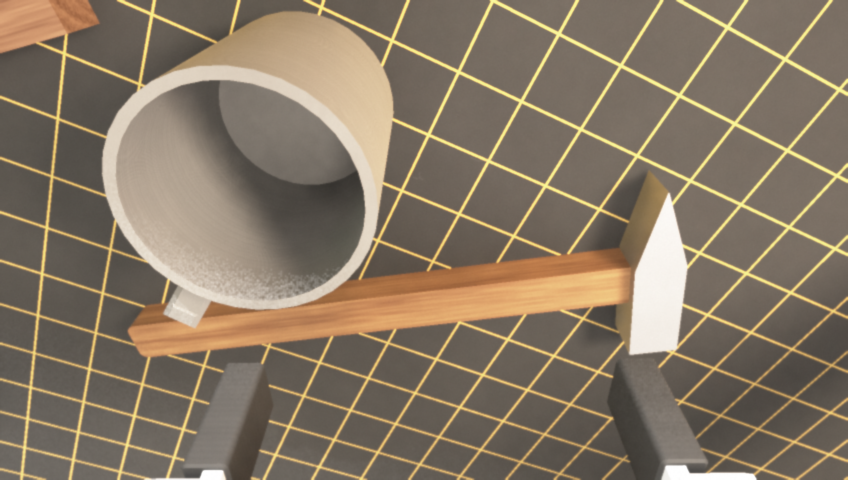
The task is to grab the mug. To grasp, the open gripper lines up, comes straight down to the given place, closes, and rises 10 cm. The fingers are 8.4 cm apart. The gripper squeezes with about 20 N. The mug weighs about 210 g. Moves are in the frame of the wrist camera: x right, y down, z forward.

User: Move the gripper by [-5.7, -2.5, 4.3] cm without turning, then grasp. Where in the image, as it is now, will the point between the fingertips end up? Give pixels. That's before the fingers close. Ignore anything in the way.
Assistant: [261, 271]

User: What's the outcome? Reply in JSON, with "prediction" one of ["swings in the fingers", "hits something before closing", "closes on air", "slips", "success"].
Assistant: {"prediction": "slips"}

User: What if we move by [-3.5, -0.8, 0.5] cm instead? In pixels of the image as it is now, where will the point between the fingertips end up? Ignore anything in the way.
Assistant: [303, 344]

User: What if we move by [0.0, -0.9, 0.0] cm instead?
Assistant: [439, 348]
